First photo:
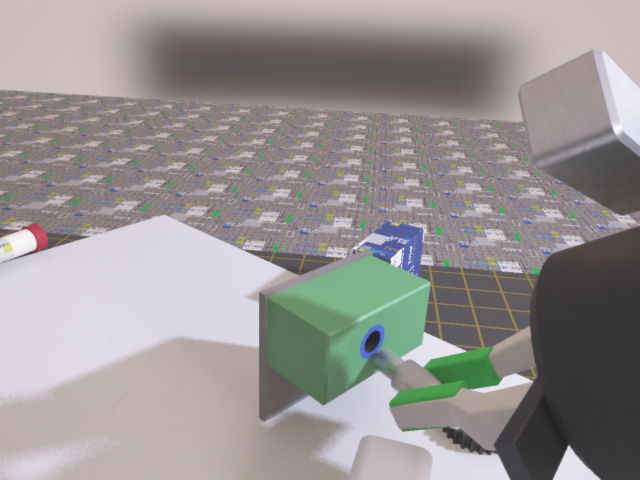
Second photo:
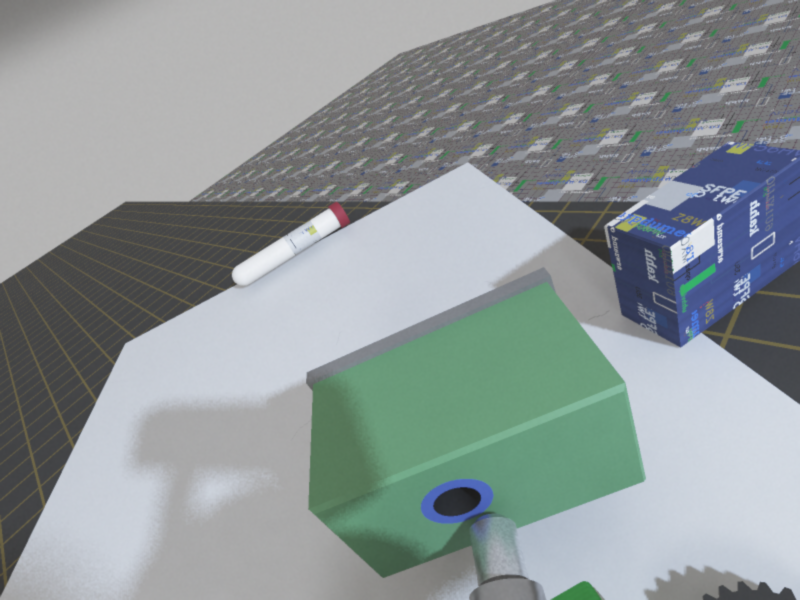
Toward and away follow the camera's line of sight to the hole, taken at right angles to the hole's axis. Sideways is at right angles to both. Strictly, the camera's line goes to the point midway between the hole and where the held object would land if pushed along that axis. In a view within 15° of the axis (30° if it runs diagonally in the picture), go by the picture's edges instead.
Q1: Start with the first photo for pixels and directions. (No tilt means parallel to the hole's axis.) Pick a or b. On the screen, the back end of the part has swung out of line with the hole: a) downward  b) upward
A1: a
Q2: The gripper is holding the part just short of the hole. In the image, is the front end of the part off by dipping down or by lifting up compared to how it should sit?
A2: up
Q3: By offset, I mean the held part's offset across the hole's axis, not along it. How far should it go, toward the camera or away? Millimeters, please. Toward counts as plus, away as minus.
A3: +9.1 mm
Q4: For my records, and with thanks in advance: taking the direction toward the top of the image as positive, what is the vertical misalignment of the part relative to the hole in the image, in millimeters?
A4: -4.0 mm
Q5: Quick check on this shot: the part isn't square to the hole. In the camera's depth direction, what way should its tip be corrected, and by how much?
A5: Toward the camera, 4°
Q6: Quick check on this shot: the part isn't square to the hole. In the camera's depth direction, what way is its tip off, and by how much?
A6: Away from the camera, 4°
